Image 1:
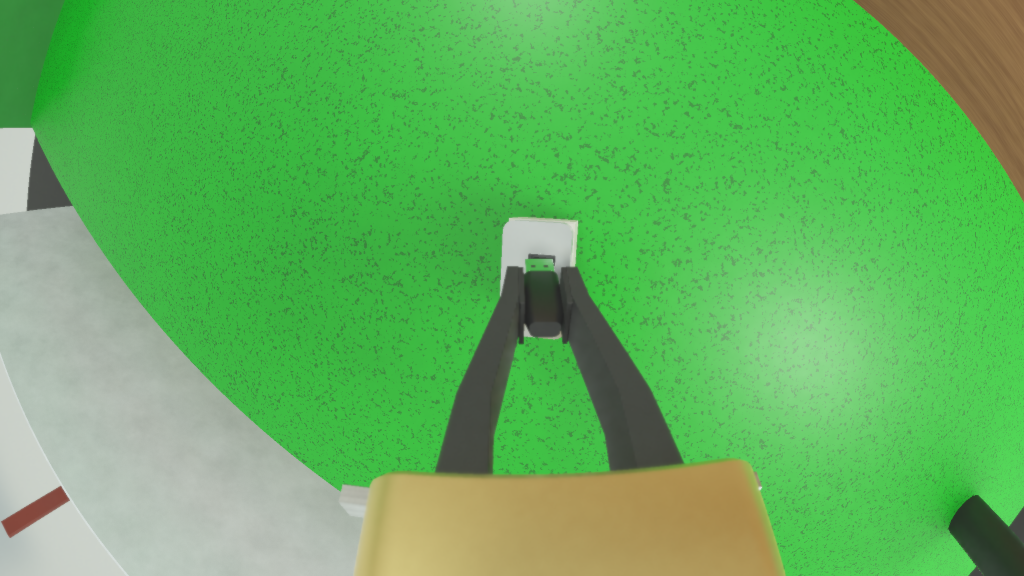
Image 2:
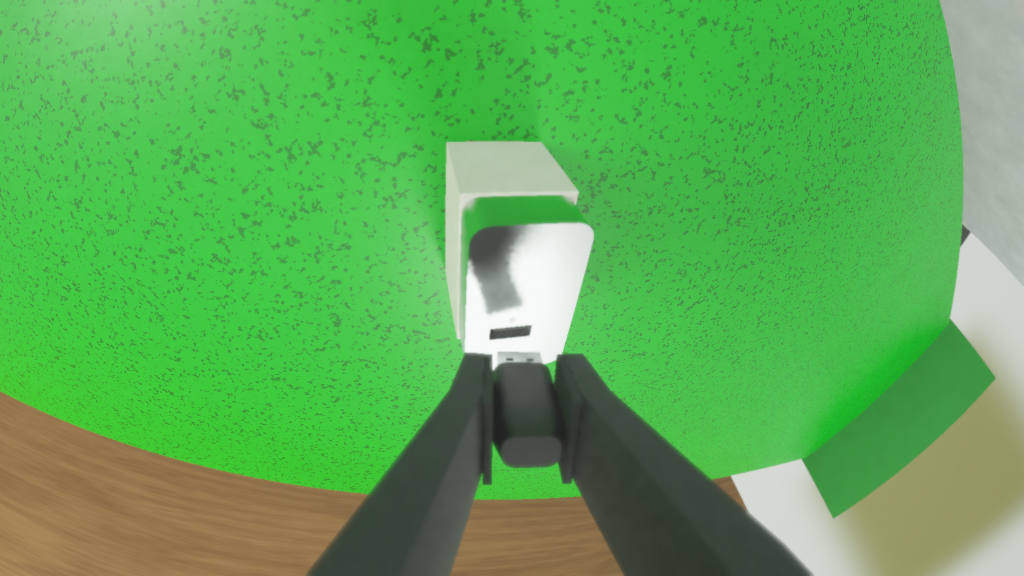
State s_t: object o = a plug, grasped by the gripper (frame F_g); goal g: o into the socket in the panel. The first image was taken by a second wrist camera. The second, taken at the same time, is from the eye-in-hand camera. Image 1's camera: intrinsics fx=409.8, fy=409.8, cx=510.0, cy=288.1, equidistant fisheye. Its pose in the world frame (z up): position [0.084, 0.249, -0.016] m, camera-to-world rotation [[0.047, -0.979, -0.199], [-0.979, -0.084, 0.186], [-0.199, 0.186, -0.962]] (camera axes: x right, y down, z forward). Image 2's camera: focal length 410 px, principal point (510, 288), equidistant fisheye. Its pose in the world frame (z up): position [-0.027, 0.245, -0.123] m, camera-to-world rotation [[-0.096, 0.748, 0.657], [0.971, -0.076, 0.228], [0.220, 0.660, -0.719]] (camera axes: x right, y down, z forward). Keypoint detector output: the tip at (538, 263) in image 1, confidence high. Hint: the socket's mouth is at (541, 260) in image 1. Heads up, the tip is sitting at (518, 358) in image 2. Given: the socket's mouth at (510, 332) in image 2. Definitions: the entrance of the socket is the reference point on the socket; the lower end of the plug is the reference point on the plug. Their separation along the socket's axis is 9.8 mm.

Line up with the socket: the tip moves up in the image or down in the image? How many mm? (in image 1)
0 mm

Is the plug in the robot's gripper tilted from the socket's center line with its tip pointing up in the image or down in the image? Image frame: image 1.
Up

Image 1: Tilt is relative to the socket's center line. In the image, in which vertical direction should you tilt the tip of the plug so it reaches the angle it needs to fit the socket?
Down

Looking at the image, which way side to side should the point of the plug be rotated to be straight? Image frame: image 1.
Right

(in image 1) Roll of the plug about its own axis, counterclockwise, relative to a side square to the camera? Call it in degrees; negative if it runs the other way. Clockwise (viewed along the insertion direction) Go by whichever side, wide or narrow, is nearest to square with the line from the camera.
-7
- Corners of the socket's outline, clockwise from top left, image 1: (528, 253), (555, 255), (554, 266), (527, 264)
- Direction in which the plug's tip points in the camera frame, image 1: [0.00, -0.61, 0.79]
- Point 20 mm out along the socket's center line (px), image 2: (527, 388)
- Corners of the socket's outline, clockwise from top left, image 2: (489, 328), (532, 324), (530, 336), (488, 340)
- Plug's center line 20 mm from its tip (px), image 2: (523, 394)
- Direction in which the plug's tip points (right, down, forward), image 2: [-0.04, -0.27, 0.96]
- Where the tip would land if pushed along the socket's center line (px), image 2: (510, 332)
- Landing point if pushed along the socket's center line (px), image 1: (541, 260)
